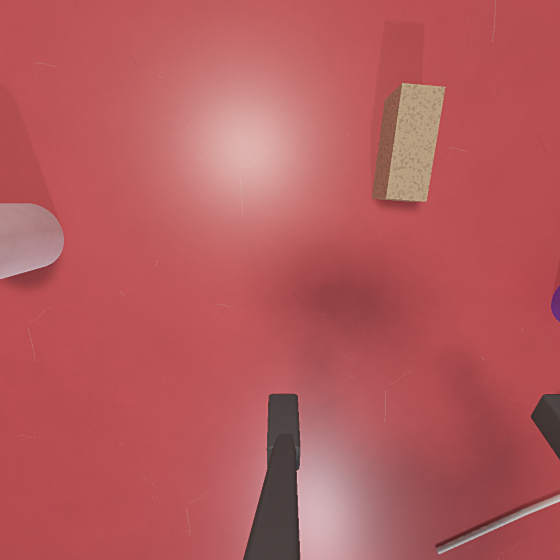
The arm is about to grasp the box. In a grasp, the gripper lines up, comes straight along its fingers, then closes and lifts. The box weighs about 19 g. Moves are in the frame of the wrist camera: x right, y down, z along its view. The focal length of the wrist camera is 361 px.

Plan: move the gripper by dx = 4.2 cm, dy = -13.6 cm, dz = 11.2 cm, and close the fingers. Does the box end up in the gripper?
Yes

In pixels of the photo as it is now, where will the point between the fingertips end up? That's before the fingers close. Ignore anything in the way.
[416, 143]

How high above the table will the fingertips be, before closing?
3.0 cm

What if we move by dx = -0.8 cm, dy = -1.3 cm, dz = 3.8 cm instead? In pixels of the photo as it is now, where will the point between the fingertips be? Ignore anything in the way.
[367, 348]

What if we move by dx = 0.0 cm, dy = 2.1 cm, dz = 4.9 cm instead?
[378, 414]

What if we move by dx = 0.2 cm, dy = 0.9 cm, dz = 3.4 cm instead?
[391, 400]
